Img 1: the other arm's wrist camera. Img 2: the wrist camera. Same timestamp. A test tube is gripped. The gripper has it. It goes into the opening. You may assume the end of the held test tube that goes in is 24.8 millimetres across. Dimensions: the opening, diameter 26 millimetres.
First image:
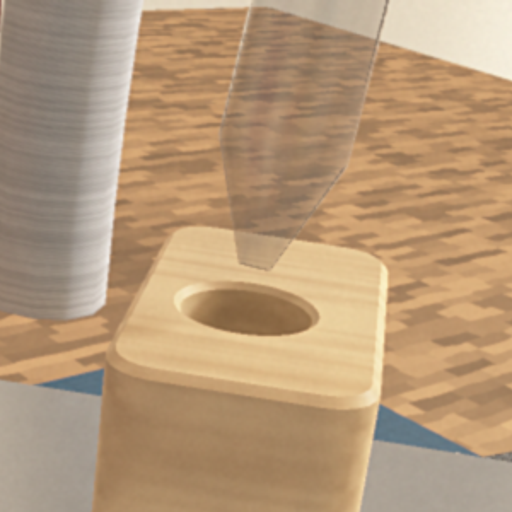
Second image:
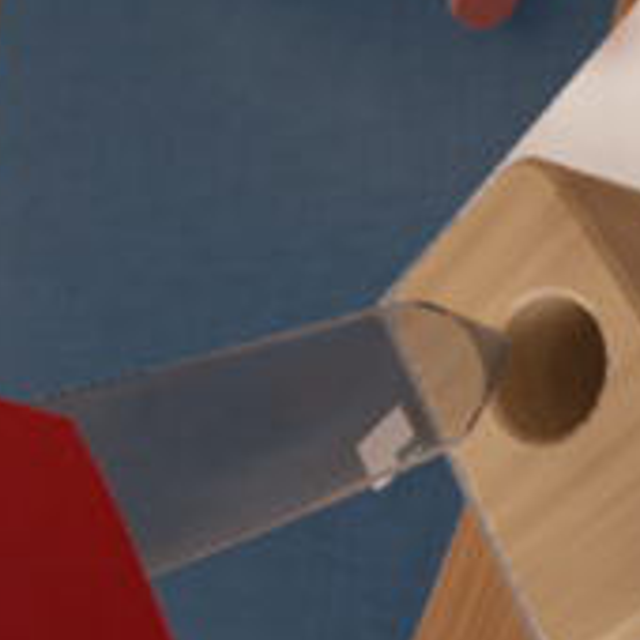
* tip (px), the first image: (254, 267)
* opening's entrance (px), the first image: (246, 307)
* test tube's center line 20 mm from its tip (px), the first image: (280, 162)
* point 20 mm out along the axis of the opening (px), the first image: (260, 208)
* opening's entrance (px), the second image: (543, 366)
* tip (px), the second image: (497, 347)
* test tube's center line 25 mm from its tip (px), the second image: (409, 380)
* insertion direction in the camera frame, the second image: [0.84, 0.20, 0.50]
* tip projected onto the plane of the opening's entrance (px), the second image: (531, 351)
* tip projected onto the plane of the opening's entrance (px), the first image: (247, 314)

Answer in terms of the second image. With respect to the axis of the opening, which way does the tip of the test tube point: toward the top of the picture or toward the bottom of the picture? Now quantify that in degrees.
up, 16°

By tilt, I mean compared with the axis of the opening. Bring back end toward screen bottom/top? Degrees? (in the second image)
Toward screen top, 16°

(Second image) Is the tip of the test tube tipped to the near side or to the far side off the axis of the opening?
far side

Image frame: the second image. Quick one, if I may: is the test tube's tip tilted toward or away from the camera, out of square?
Away

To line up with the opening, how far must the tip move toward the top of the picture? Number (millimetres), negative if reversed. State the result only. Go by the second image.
-2.5

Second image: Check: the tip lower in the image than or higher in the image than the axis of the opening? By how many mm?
higher, 2.5 mm

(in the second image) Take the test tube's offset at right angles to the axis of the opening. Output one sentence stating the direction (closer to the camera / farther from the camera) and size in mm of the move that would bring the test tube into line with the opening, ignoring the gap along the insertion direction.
Move it 3.1 mm closer to the camera.

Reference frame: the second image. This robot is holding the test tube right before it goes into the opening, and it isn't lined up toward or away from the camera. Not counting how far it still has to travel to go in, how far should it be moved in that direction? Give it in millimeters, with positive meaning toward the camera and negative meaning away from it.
+3.1 mm

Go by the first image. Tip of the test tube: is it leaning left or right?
Left.

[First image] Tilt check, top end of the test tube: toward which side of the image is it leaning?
Right
